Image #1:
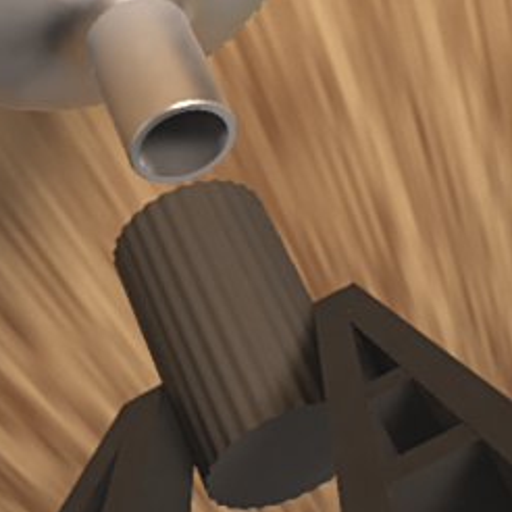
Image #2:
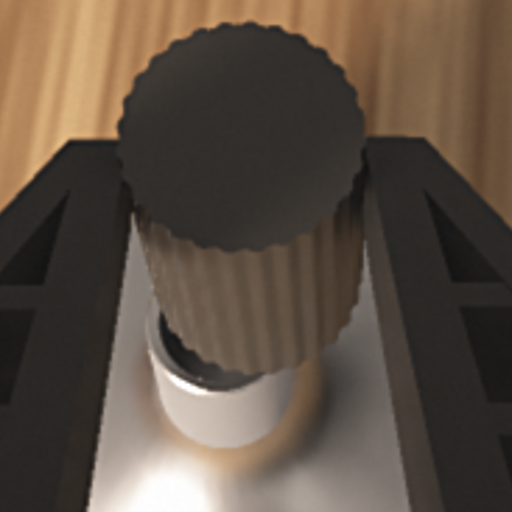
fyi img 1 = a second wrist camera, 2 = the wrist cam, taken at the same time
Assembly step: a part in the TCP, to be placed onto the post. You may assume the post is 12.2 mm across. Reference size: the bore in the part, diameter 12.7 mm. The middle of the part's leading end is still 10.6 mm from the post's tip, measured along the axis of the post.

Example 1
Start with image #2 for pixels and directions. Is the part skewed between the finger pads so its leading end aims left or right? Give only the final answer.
right
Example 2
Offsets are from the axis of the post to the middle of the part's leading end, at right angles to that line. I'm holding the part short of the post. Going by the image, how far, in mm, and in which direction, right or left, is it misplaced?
3.5 mm, right
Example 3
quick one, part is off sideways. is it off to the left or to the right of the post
to the right
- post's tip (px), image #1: (184, 144)
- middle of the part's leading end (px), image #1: (189, 236)
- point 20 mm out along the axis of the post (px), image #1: (248, 288)
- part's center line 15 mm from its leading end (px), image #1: (242, 352)
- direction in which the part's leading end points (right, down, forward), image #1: [-0.35, -0.69, 0.63]
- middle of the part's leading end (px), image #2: (257, 271)
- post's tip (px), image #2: (218, 321)
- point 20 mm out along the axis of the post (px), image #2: (208, 236)
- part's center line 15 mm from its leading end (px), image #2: (249, 200)
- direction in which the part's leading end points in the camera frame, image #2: [0.06, 0.51, 0.86]
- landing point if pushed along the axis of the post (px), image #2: (260, 313)
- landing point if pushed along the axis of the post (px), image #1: (158, 163)
